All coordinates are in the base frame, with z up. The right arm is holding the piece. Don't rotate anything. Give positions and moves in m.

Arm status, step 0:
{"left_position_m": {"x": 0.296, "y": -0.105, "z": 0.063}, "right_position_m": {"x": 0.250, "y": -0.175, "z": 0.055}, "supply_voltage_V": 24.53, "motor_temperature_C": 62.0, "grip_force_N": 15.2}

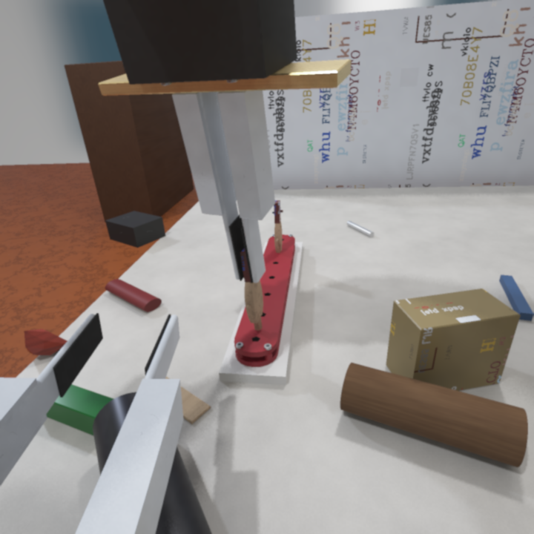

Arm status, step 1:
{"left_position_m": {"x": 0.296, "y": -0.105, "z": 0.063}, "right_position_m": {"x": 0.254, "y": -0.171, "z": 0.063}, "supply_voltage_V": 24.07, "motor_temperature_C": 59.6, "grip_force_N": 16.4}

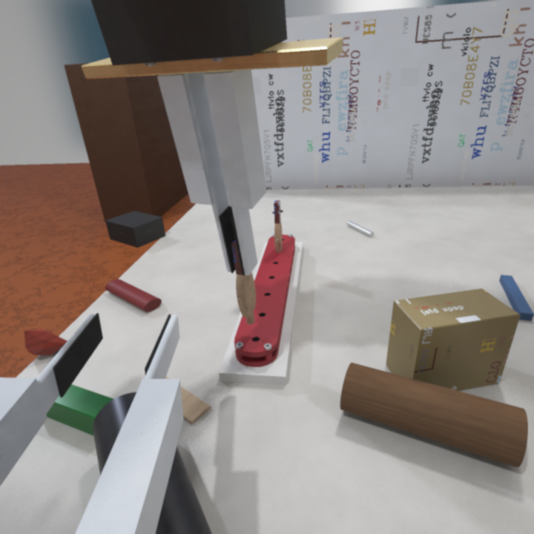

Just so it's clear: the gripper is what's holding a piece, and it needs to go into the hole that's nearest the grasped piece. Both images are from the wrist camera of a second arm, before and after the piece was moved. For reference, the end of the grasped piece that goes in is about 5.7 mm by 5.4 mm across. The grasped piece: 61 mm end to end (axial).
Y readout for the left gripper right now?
-0.105 m
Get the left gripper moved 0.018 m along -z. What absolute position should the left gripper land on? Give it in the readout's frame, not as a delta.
{"x": 0.296, "y": -0.105, "z": 0.045}
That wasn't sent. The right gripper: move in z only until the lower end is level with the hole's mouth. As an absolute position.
{"x": 0.254, "y": -0.171, "z": 0.054}
